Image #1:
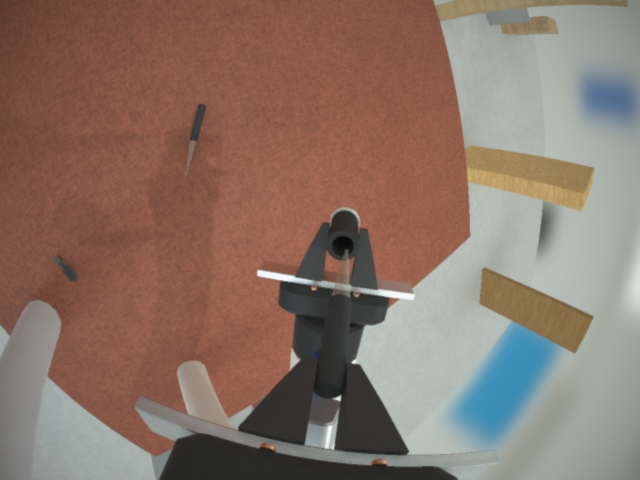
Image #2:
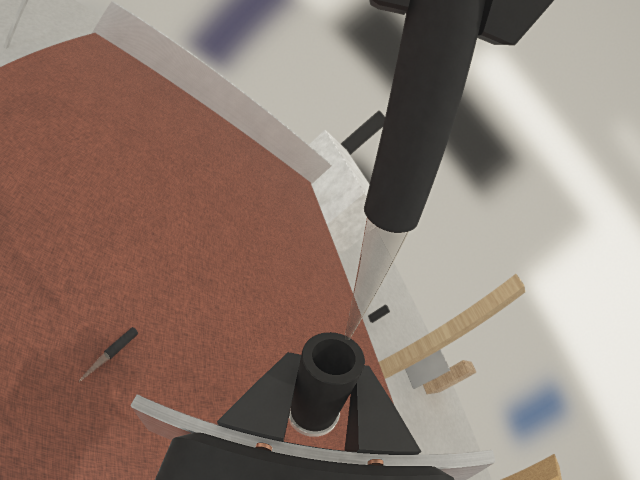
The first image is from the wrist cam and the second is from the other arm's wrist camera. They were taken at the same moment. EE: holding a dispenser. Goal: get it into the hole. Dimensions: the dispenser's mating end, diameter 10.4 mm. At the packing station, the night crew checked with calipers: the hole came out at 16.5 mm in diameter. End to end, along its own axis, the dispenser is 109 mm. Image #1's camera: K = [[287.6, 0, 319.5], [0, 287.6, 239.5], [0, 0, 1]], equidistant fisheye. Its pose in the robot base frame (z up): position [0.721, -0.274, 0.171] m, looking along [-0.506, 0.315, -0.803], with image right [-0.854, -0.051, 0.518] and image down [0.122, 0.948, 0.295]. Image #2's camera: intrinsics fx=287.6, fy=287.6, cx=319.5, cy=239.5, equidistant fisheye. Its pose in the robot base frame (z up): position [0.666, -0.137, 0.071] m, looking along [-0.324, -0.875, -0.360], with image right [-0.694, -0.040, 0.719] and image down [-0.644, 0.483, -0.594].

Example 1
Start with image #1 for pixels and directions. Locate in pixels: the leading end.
(346, 250)

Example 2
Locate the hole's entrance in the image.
(342, 246)

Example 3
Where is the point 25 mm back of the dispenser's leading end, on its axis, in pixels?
(343, 272)

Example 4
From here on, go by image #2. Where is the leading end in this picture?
(347, 337)

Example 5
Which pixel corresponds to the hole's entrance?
(334, 356)

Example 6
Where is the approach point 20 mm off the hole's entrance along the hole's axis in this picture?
(345, 322)

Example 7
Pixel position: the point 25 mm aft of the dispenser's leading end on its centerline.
(363, 294)

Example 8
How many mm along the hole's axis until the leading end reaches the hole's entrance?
10.6 mm

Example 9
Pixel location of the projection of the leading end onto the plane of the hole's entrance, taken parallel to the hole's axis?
(341, 354)

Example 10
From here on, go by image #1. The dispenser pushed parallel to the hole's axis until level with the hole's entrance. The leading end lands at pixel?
(346, 244)

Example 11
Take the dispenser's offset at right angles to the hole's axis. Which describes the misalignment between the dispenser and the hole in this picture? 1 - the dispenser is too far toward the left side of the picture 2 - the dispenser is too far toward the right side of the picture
2

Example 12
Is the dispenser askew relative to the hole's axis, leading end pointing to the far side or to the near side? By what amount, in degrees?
Near side, 8 degrees

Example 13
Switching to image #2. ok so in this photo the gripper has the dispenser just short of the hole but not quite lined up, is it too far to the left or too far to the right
too far to the right

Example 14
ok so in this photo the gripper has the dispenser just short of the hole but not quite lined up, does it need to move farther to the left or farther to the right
farther to the left
